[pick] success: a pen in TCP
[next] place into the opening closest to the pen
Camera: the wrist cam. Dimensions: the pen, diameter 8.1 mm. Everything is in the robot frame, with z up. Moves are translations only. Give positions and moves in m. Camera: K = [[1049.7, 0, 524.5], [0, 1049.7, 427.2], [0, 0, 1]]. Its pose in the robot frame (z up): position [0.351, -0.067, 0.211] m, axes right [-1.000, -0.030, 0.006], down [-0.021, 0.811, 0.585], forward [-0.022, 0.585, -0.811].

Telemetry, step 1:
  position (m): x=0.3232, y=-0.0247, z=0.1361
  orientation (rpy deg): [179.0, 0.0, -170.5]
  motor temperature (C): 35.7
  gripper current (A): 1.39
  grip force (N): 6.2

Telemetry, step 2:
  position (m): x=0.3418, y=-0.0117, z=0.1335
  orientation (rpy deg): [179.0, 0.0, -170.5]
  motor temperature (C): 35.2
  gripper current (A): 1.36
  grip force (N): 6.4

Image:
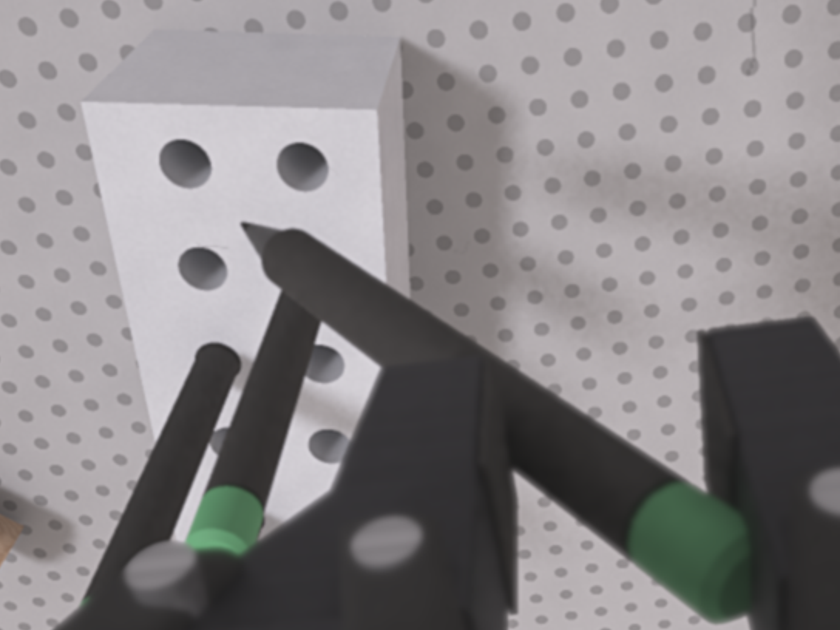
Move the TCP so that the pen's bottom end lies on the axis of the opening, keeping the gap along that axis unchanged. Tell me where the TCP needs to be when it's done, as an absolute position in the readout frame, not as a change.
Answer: x=0.3386, y=-0.0081, z=0.1335

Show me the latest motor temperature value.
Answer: 35.2 C

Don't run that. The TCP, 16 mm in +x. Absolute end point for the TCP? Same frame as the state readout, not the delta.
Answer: x=0.3578, y=-0.0117, z=0.1335
